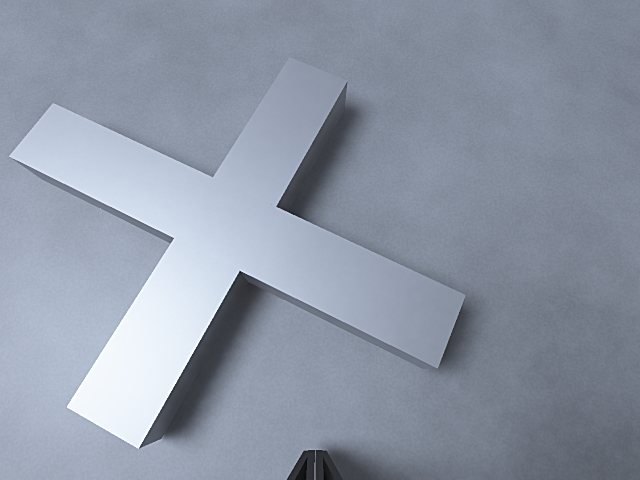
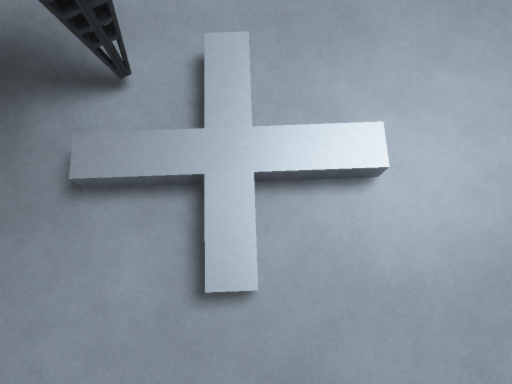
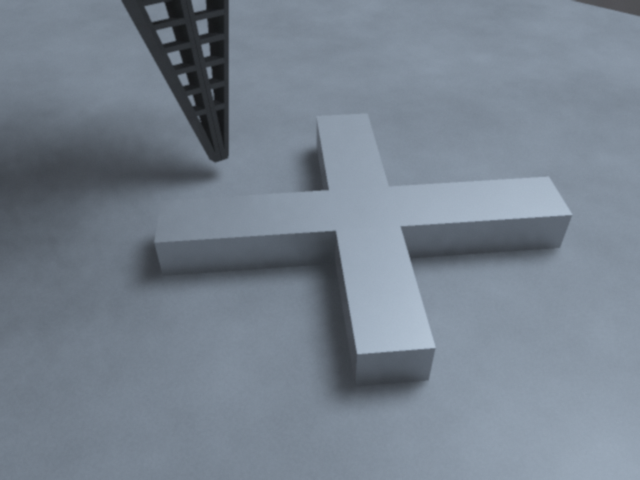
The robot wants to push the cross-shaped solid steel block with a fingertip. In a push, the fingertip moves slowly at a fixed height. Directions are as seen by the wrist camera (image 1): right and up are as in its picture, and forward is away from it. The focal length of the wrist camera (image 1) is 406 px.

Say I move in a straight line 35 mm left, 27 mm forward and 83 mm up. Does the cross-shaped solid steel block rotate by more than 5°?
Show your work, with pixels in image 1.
The push goes from (315, 463) to (215, 185).
In image 1, it goes mostly up.
The center of mass is at (231, 231).
The push's line passes through the center of mass.
Pushing up, through the center of mass, slides it with almost no turn.
Answer: No.

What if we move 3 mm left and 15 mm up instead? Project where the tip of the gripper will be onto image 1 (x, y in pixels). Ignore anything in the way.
(303, 411)

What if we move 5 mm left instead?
(297, 463)

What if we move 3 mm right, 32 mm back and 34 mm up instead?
(328, 382)
